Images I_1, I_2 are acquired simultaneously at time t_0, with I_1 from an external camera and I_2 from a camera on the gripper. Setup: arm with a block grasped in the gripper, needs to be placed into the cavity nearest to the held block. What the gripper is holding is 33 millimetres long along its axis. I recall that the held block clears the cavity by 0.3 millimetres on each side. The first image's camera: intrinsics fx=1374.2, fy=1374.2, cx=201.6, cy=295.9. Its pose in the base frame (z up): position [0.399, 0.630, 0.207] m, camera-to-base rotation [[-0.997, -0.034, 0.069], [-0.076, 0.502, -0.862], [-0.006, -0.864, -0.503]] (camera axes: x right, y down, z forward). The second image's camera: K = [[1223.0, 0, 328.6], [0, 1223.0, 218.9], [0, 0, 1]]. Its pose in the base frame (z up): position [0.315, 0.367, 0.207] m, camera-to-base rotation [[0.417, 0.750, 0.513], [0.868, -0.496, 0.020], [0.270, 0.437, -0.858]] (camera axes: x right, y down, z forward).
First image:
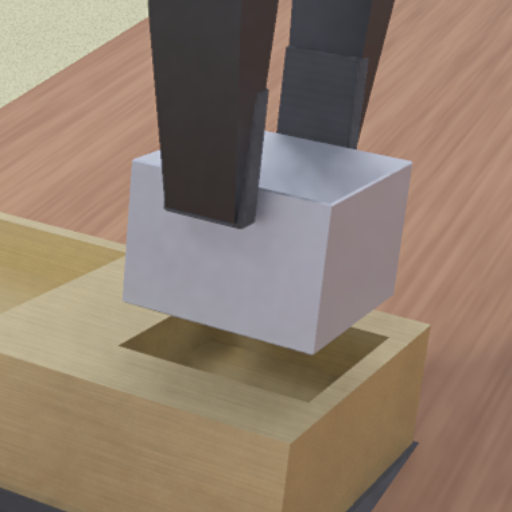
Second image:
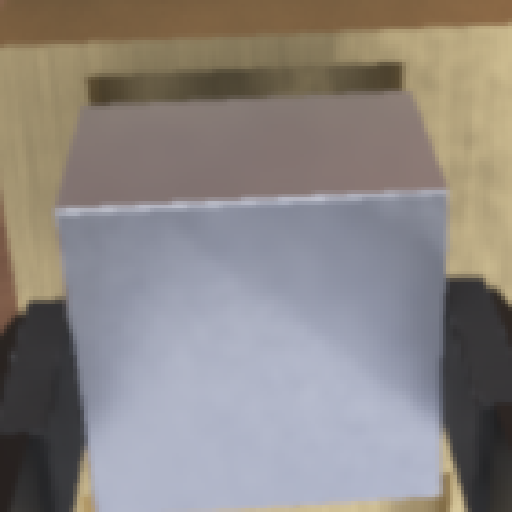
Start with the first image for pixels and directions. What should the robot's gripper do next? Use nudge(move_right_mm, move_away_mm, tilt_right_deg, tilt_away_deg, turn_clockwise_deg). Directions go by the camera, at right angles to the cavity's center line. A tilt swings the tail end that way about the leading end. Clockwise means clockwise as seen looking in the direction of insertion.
nudge(0.1, -0.1, 0, 0, 0)
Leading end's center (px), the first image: (261, 299)
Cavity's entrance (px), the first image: (257, 341)
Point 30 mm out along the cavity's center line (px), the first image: (271, 216)
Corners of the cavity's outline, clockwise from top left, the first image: (117, 345), (215, 290), (389, 337), (308, 402)
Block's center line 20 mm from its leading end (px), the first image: (271, 215)
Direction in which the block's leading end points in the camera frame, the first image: [-0.09, 0.93, 0.35]
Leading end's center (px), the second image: (255, 242)
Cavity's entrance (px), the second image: (253, 210)
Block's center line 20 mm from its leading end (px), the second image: (259, 312)
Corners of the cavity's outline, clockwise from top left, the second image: (86, 76), (403, 61), (401, 328), (117, 345)
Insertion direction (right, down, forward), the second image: [-0.08, -0.46, 0.89]
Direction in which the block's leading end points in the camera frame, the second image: [-0.08, -0.46, 0.89]
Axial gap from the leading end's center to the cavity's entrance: 10.4 mm
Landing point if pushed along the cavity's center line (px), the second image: (253, 211)
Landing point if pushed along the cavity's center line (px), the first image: (257, 341)
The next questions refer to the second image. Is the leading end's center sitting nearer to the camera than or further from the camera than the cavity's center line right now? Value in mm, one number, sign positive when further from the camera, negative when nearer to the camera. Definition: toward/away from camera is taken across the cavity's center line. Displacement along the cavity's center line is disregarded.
0.1
